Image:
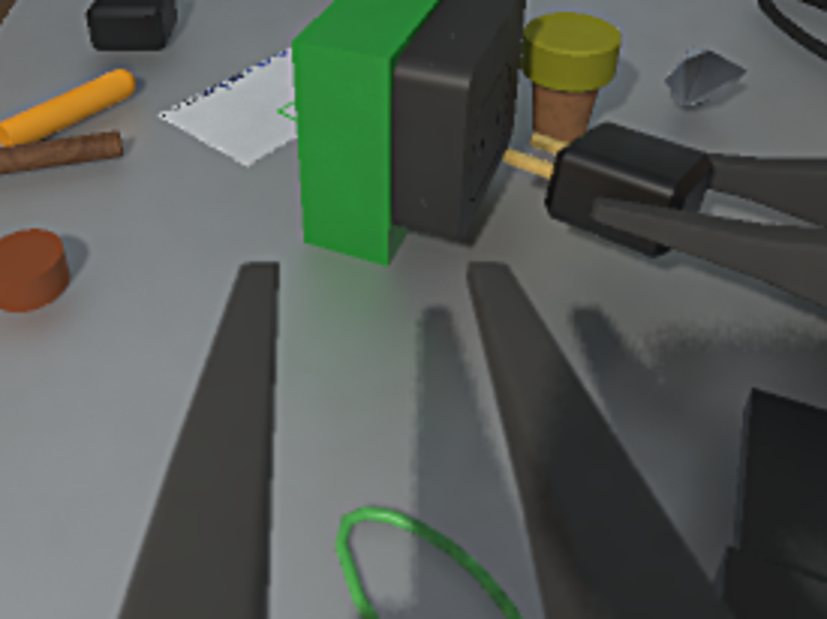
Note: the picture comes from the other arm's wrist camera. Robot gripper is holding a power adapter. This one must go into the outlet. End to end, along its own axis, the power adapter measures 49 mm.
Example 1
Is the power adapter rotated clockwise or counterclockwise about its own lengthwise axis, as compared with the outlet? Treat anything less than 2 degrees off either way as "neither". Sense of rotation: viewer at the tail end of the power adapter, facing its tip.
Clockwise
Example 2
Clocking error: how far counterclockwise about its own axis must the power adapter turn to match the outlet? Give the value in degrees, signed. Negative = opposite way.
14
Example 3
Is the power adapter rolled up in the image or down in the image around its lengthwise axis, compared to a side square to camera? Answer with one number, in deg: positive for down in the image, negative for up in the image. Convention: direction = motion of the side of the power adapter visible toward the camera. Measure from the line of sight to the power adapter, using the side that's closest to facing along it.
22
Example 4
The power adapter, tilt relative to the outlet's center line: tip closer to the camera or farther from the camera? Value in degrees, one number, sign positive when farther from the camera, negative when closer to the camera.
10
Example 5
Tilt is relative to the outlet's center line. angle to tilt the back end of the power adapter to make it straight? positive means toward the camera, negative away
-10°
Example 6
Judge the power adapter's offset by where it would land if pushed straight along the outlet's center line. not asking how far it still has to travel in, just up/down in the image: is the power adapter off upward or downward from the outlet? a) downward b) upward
a
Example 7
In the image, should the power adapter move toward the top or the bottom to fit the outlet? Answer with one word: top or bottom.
top
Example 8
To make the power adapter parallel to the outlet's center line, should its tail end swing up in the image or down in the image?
Up
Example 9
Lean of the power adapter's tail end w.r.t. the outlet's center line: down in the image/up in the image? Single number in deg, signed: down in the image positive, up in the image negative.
8
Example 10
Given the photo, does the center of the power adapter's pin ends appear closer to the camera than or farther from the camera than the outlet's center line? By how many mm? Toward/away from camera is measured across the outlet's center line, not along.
Hard to tell from this view: somewhere between 15 mm closer and 5 mm farther. A closer look or another angle would help.
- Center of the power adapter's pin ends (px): [519, 146]
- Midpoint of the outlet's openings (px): [490, 131]
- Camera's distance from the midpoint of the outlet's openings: 25.4 cm
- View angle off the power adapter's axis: 72 degrees
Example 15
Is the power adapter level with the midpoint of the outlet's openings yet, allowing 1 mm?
No
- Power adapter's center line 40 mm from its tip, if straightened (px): [665, 177]
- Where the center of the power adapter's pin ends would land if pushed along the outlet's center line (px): [487, 140]
